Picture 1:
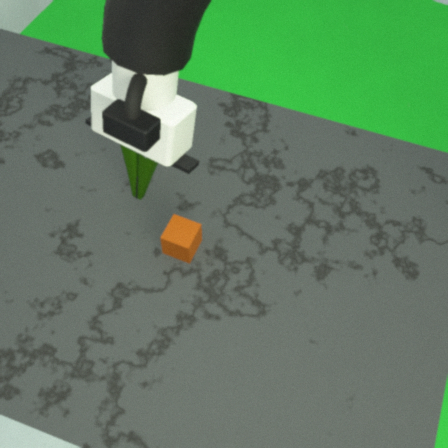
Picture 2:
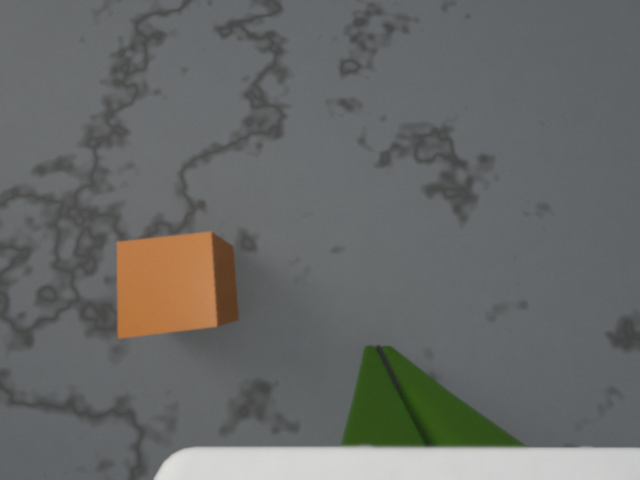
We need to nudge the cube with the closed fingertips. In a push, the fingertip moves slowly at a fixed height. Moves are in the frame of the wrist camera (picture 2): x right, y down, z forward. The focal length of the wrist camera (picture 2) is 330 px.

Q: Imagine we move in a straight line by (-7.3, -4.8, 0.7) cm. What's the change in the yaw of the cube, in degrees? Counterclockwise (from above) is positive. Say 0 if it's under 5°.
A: 28
